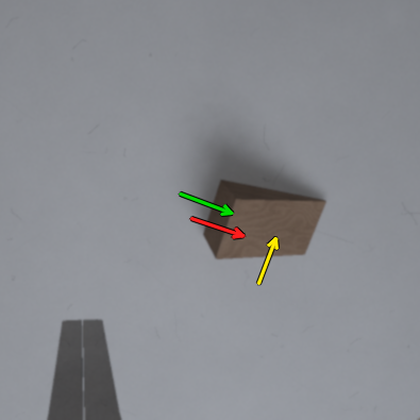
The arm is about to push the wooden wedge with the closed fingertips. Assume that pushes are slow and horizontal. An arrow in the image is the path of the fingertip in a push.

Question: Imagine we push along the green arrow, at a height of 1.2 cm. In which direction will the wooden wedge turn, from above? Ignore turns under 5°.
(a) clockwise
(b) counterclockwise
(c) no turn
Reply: c
